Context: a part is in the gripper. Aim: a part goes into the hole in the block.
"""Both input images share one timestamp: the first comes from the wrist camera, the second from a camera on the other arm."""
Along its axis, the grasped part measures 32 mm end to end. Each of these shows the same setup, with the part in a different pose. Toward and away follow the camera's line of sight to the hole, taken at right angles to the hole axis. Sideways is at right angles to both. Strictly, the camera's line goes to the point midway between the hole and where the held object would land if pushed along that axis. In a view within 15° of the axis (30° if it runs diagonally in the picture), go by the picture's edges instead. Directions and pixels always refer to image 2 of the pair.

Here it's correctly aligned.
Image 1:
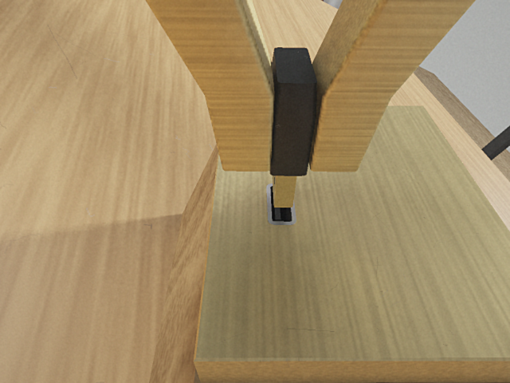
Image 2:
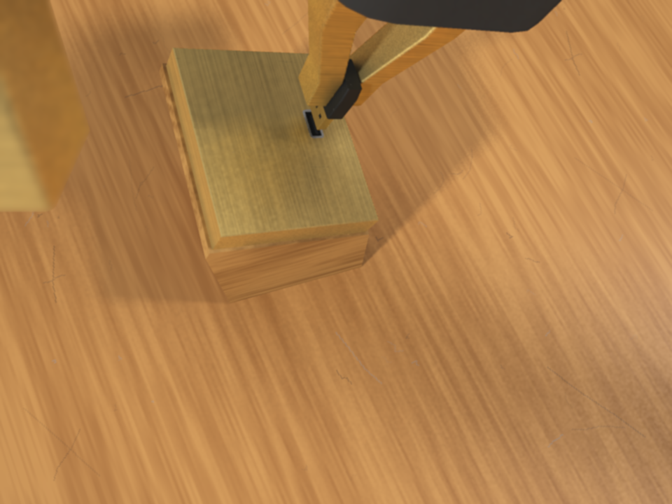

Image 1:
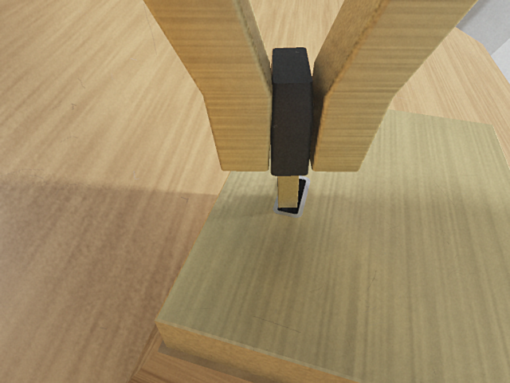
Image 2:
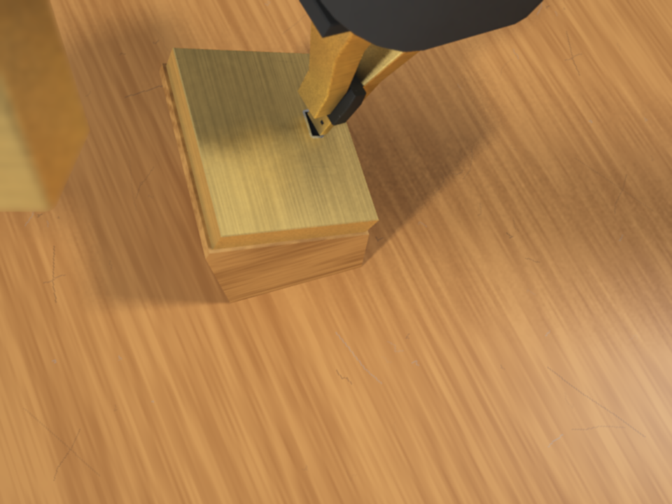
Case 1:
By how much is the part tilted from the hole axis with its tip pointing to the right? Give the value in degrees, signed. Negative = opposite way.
-1.7

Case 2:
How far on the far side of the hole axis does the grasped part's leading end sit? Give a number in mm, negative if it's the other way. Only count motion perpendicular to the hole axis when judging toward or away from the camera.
1

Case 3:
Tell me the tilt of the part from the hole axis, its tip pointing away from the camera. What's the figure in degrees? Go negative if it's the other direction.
-2.5

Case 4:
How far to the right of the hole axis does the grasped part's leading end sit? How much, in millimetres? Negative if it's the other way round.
1
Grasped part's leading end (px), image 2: (317, 123)
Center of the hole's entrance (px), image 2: (313, 123)
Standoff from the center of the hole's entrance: 1 mm

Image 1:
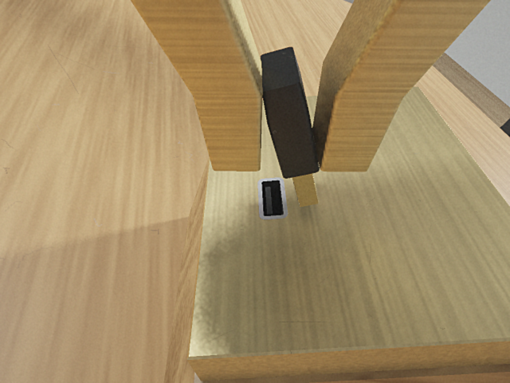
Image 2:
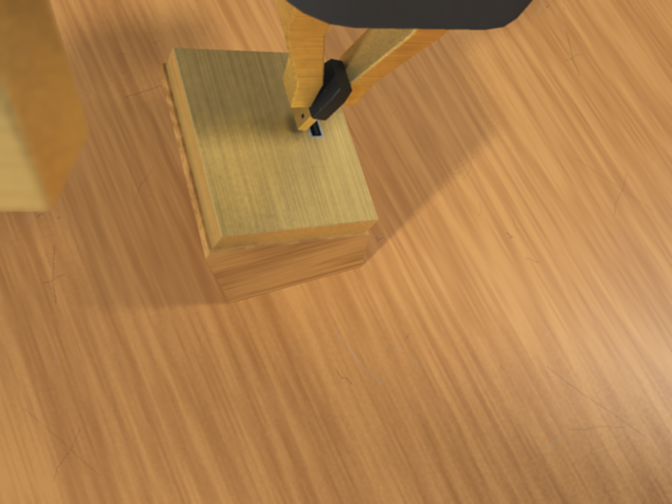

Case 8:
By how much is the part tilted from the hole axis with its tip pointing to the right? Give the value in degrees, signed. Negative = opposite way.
-7.2

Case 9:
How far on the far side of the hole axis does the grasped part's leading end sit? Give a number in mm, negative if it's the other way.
-6

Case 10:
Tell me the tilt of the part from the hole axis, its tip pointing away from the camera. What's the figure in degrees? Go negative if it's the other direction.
-7.7

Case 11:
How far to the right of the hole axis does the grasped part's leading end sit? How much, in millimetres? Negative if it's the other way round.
-7
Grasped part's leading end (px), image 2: (298, 118)
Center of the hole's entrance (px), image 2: (313, 123)
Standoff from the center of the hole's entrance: 3 mm

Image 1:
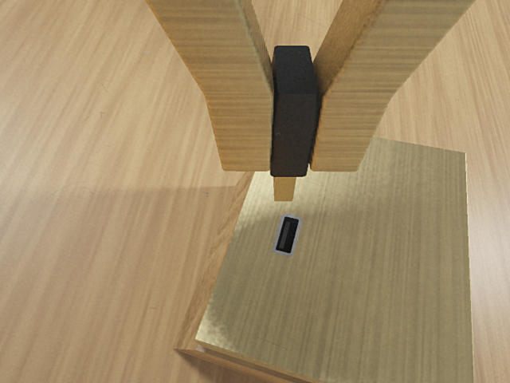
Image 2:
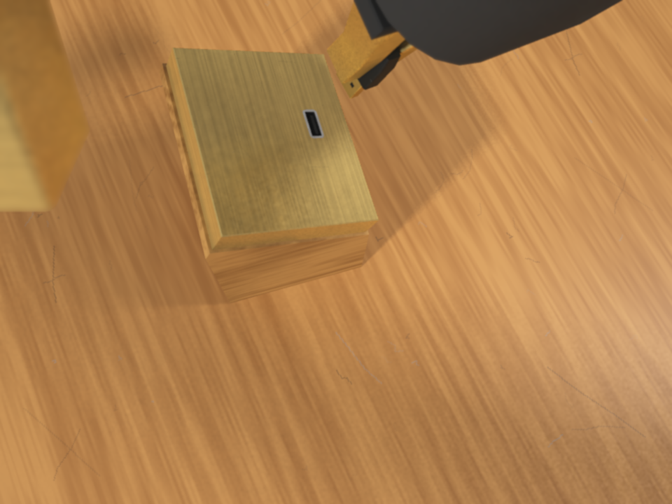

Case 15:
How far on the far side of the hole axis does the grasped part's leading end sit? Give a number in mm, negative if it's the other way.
2

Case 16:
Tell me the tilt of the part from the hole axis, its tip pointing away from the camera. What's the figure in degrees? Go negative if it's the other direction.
5.4

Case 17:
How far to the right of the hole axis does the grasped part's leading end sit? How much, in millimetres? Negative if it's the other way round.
2
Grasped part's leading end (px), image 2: (346, 84)
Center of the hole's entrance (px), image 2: (313, 123)
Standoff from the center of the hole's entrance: 29 mm
